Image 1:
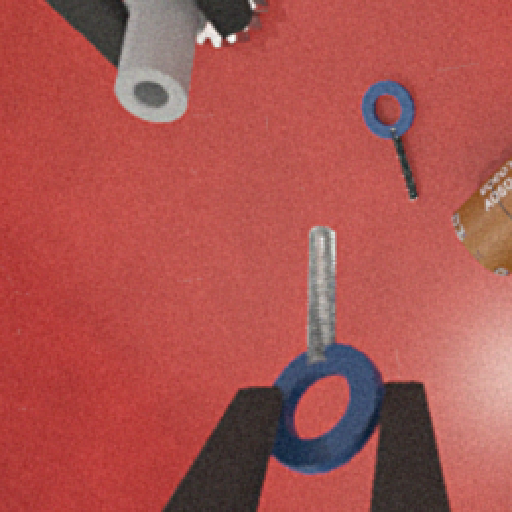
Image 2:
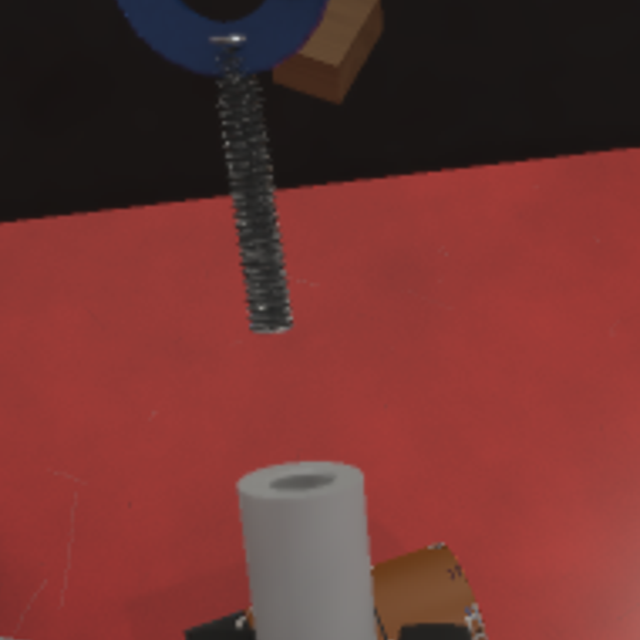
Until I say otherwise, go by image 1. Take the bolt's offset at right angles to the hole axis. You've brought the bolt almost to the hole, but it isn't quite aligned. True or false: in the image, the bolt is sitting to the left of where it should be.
False
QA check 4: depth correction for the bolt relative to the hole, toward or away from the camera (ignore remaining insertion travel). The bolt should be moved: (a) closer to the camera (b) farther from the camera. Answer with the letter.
a
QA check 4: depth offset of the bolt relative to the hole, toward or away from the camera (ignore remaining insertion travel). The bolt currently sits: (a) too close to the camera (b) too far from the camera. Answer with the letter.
b
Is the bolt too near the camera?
No
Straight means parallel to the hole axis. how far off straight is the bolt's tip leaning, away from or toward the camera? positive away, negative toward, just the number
+2°
